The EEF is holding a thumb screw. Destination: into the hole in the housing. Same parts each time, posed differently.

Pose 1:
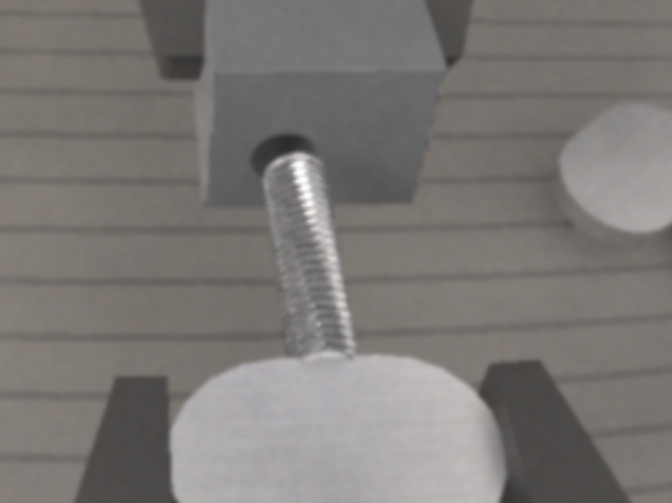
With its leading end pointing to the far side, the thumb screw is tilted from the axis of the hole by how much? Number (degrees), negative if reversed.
-1
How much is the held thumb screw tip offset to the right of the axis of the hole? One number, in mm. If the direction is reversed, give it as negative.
+0.9
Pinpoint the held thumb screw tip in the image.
[294, 174]
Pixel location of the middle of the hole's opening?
[284, 158]
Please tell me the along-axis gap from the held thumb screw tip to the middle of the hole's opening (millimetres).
4.5 mm

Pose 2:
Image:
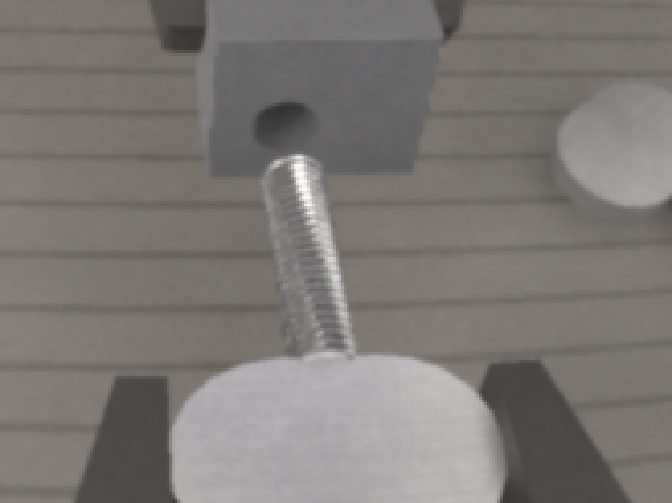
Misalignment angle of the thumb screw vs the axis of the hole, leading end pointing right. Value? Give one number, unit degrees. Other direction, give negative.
0
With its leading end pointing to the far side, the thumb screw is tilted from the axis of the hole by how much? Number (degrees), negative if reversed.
0
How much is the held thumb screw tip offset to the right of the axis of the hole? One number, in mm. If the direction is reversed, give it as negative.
0.0
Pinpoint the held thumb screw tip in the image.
[293, 176]
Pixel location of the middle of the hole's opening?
[284, 126]
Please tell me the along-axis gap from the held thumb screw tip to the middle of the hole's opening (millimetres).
8.9 mm

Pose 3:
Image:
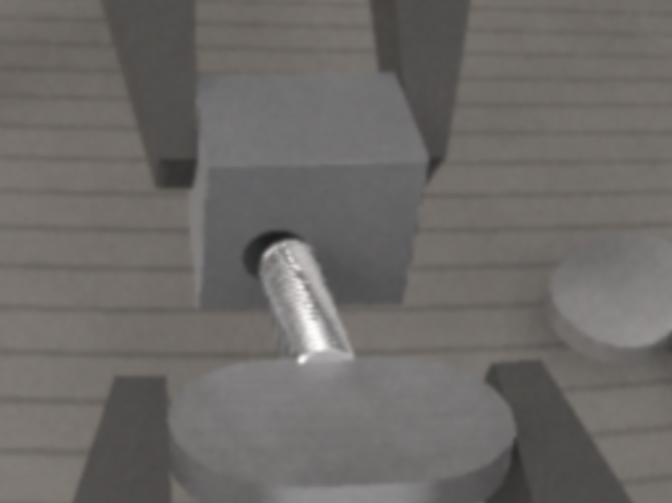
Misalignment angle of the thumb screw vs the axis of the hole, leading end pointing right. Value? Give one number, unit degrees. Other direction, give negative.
-3
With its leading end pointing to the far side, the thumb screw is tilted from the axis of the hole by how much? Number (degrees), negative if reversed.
+15
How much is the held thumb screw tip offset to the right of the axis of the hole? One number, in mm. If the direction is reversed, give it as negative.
+1.5
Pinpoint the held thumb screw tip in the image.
[289, 267]
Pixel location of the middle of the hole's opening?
[275, 256]
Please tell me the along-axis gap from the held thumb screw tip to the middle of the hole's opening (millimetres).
1.6 mm
